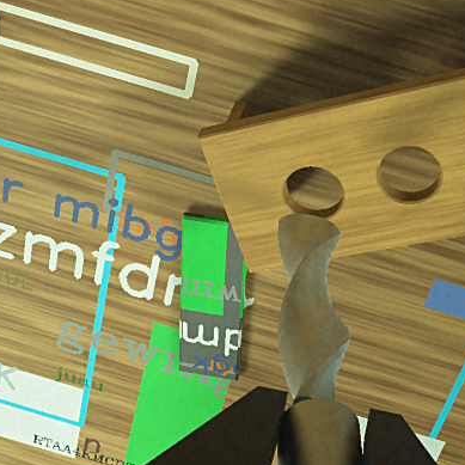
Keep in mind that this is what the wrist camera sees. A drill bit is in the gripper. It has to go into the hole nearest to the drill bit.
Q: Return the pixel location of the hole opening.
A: [313, 194]
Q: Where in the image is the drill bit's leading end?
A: [309, 226]
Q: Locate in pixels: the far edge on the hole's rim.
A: [306, 219]
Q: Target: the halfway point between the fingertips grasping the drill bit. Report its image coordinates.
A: [326, 413]
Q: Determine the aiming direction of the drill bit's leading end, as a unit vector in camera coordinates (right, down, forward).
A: [0.02, -0.59, 0.81]
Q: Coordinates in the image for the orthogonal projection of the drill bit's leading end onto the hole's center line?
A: [304, 228]
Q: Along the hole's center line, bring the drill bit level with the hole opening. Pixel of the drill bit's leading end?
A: [317, 192]
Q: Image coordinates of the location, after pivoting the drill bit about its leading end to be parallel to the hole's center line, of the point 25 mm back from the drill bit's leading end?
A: [288, 305]
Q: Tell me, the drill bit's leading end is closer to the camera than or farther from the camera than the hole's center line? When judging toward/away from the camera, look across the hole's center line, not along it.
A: Closer
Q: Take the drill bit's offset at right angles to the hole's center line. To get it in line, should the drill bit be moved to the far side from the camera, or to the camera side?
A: To the far side from the camera, 0.7 mm.
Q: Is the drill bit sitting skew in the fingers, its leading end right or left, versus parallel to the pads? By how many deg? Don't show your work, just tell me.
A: 9° left
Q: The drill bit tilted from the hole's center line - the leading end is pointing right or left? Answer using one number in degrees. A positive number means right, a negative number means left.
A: -9
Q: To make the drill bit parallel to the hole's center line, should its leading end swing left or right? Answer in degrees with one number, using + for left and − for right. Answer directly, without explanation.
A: -9
